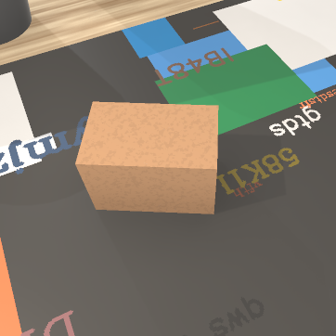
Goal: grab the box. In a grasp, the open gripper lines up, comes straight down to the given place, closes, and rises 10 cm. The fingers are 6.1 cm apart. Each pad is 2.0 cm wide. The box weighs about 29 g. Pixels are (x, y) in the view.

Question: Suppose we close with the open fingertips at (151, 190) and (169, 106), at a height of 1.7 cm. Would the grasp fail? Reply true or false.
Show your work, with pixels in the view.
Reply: Way in: a finger hits the box at (168, 165).
Answer: true
